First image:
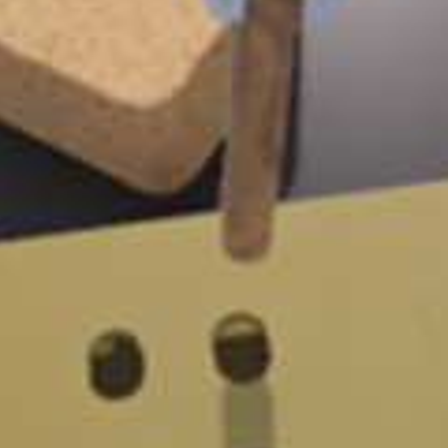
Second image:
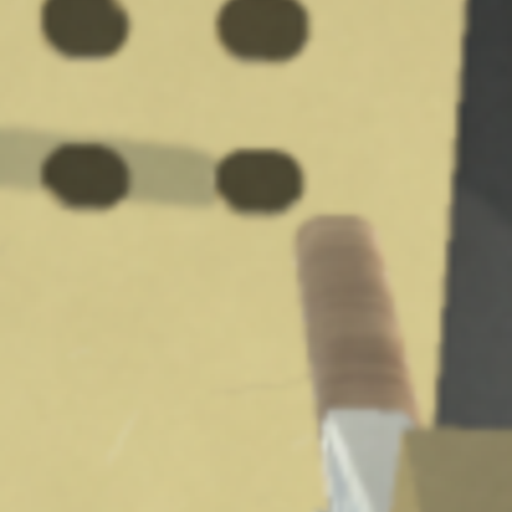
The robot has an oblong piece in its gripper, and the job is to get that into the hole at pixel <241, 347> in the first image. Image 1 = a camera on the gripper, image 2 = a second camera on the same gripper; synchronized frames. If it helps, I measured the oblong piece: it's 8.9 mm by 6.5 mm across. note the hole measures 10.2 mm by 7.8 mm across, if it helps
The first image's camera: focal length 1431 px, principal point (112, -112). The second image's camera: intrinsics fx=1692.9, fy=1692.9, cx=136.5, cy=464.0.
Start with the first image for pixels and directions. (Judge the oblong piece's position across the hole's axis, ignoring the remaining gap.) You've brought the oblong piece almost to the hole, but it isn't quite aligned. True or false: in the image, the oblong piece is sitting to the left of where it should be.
False

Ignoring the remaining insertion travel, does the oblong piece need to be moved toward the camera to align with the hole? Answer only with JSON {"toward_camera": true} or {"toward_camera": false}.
{"toward_camera": true}

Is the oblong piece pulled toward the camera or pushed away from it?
pushed

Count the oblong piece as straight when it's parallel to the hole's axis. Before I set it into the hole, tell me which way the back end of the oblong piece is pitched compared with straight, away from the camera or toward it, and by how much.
Away from the camera by 6°

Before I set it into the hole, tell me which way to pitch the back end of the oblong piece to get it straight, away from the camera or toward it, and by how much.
Toward the camera by 6°

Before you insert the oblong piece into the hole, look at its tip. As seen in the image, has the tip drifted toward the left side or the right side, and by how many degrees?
The left side, 9 degrees

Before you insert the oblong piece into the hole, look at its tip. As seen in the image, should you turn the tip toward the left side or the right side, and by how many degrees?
The right side, 9 degrees
